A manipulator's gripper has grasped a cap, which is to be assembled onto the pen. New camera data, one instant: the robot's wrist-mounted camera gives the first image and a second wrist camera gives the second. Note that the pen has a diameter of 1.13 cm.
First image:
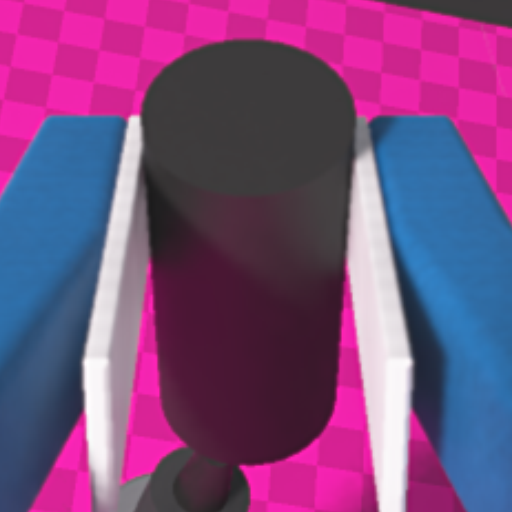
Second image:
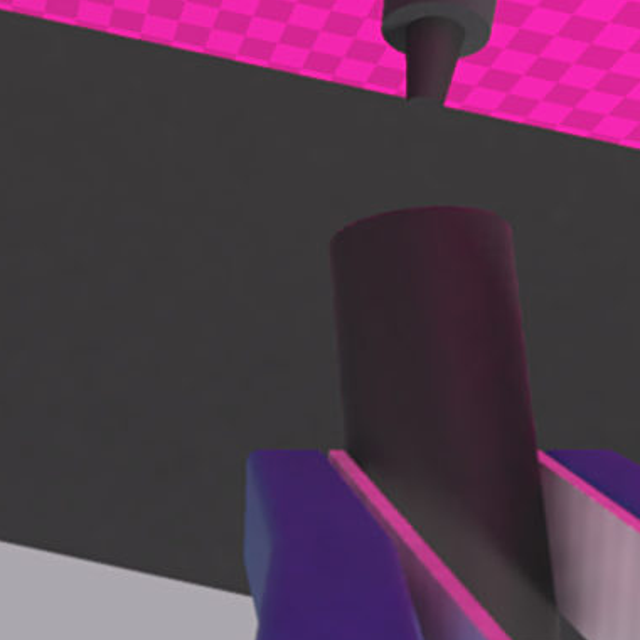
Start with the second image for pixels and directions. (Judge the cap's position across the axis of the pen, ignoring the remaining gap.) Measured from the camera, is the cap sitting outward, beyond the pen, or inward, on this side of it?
Inward

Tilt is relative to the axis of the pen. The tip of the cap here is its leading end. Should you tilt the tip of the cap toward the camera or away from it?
away

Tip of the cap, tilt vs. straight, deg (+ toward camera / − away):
5°

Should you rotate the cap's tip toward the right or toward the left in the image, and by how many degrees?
Toward the right, 12°

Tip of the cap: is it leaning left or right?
Left.
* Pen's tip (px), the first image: (218, 450)
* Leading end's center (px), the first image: (248, 391)
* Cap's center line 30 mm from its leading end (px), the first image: (248, 163)
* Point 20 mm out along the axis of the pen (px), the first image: (266, 336)
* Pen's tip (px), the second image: (425, 105)
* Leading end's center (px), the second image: (417, 236)
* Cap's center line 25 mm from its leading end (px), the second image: (445, 519)
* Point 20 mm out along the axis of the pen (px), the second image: (398, 300)
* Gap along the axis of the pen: 14.5 mm
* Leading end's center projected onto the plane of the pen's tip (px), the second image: (436, 95)
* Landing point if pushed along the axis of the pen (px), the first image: (213, 471)

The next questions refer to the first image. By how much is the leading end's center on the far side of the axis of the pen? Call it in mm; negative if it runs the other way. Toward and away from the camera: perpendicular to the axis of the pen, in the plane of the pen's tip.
-2.3
